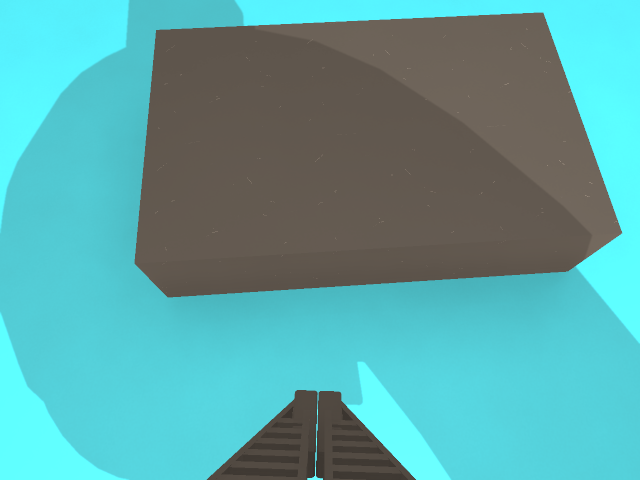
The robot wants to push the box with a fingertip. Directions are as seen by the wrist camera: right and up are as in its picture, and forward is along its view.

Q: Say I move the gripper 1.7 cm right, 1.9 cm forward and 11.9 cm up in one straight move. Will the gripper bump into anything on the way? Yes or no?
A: No
